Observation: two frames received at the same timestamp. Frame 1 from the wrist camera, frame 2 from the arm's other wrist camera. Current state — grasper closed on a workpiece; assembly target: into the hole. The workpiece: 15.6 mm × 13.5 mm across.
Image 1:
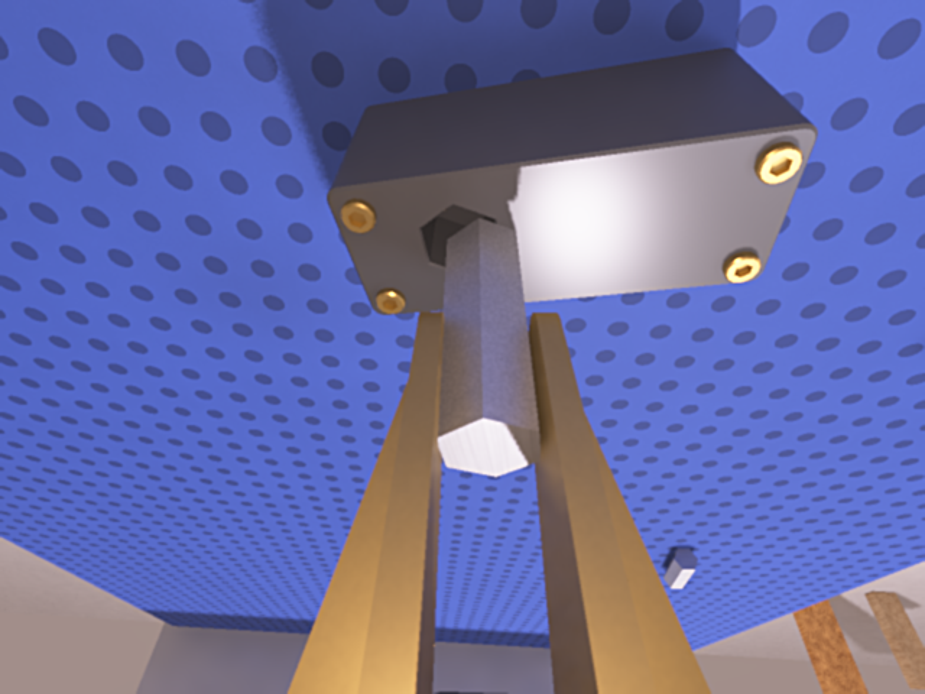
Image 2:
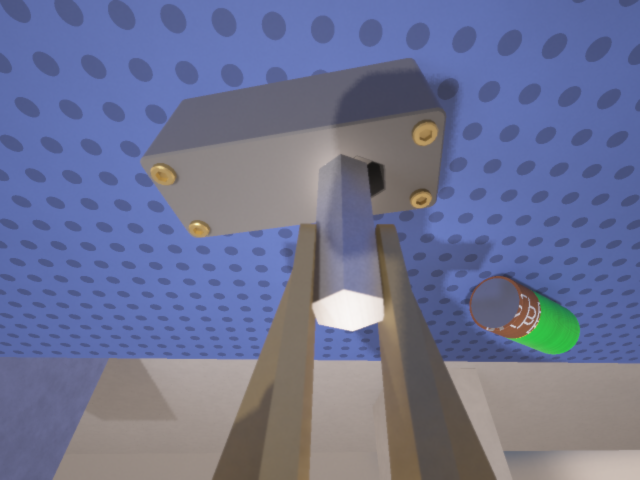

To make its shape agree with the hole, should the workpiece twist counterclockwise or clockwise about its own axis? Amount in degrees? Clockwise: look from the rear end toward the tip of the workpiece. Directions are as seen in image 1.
0 deg

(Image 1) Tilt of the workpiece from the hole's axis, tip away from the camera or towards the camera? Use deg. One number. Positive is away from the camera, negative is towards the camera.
0

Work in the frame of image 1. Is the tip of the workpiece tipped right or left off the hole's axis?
left

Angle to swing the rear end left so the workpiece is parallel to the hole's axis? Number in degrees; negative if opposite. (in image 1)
2

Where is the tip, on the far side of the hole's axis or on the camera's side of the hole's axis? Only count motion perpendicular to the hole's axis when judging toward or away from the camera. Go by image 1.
far side

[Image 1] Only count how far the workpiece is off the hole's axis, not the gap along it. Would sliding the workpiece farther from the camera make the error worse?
Yes
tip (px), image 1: [483, 251]
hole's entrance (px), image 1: [460, 242]
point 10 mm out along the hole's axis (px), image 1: [458, 275]
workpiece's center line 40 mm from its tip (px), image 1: [489, 422]
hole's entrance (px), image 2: [359, 181]
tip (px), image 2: [344, 177]
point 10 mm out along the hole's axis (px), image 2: [362, 203]
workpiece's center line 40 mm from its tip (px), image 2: [348, 293]
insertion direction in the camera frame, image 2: [-0.02, -0.74, 0.67]
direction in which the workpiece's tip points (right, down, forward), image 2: [0.01, -0.74, 0.67]
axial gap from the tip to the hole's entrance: 0.4 mm
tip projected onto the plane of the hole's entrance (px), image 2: [344, 176]
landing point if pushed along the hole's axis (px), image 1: [484, 250]
